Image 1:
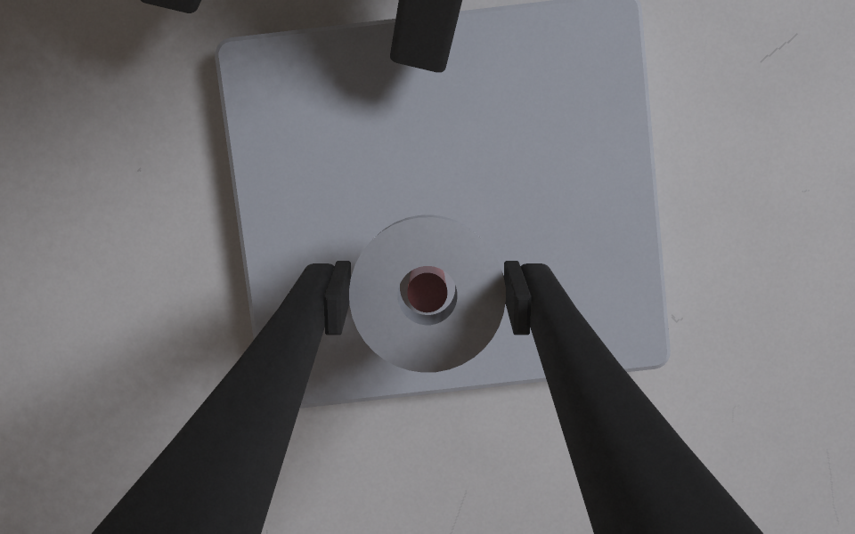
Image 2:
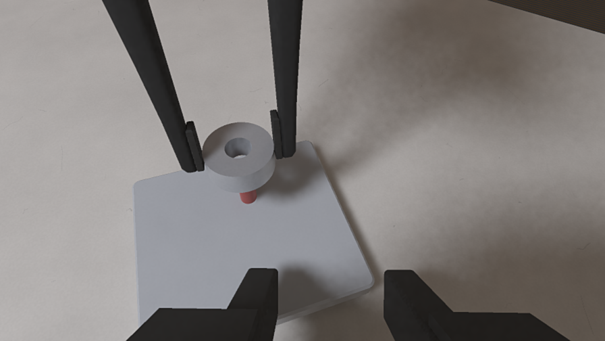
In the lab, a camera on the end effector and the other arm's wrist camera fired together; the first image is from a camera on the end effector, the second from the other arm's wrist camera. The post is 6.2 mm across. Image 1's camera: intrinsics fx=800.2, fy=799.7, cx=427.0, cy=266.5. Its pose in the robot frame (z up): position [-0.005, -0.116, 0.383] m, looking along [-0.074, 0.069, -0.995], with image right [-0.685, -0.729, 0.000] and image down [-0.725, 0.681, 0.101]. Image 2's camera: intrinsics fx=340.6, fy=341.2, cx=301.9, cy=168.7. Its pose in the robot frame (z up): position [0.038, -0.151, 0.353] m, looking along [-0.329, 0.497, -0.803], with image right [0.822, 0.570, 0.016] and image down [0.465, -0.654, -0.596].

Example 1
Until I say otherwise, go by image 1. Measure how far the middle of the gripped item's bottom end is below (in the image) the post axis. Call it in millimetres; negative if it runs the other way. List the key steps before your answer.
Leading end at (427, 287), post at (427, 292)
Gap along the axis ≈ 1.5 mm
Pushed straight on, it lands at (427, 286)
Its miss has a component of 6.4 px up in the image
Scale that way ≈ 6.44 px/mm
Offset = 6.4 / 6.44 = 1.0 mm
Answer: -1.0
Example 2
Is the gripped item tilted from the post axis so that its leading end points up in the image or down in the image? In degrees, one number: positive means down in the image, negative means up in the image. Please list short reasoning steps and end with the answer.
Leading end at (427, 287)
10 mm back along its center line: (427, 296)
If it were straight, that would be at (427, 296)
The difference has a component of 0.2 px down in the image
At about 7.1 px/mm, that's 0.2 / 7.1 = 0.0 mm
Its back end leans asin(0.0 / 10) = 0° that way
Answer: 0
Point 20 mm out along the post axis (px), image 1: (427, 313)
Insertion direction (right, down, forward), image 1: [0.00, -0.10, 0.99]
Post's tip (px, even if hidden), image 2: (242, 165)
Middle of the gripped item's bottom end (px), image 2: (241, 165)
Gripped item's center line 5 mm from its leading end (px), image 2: (239, 155)
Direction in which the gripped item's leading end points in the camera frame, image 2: [-0.02, 0.60, 0.80]
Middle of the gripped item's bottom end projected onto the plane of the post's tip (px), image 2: (242, 167)
